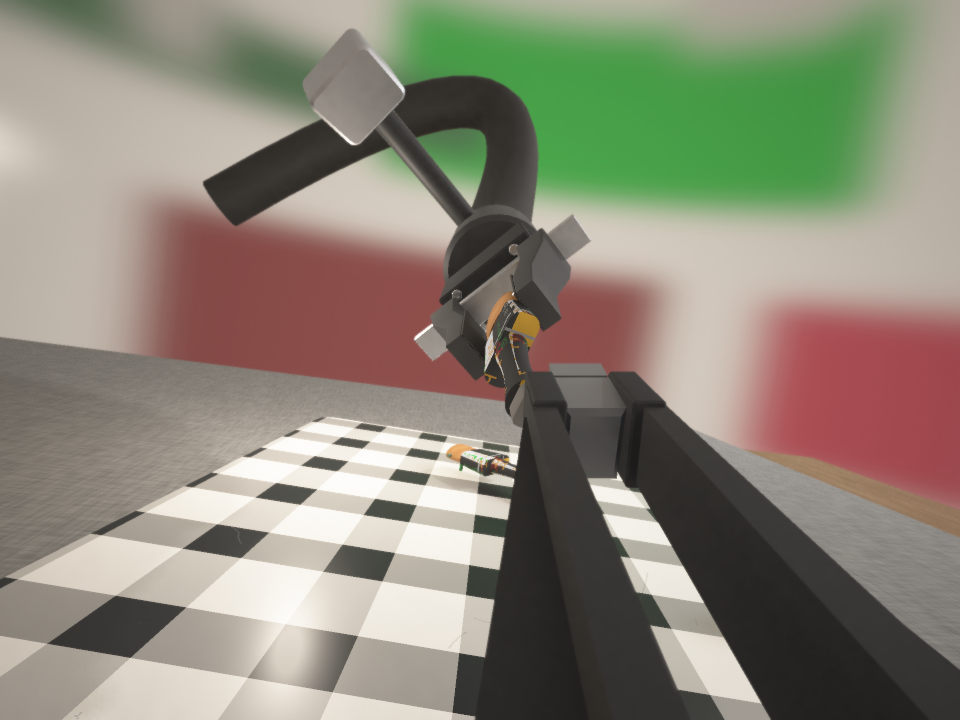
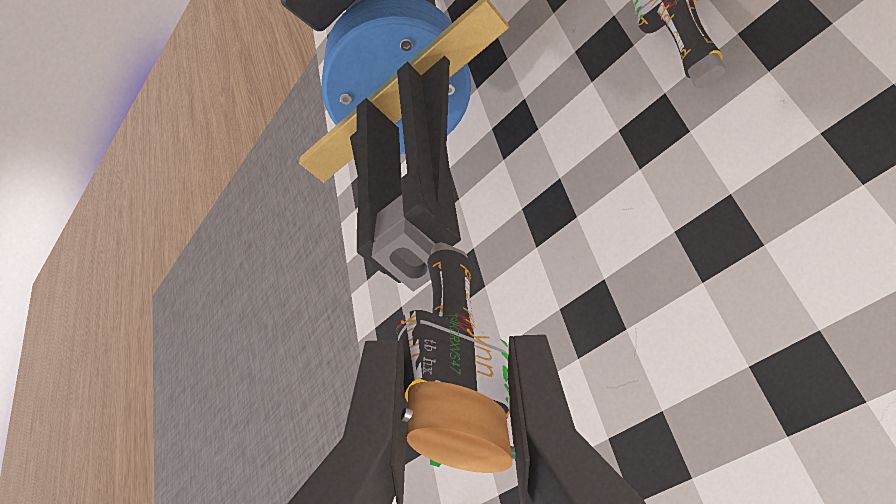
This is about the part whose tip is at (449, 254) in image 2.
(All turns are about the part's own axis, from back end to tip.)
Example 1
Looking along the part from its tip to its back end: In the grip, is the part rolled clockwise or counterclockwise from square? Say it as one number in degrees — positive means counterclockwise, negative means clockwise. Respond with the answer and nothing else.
29
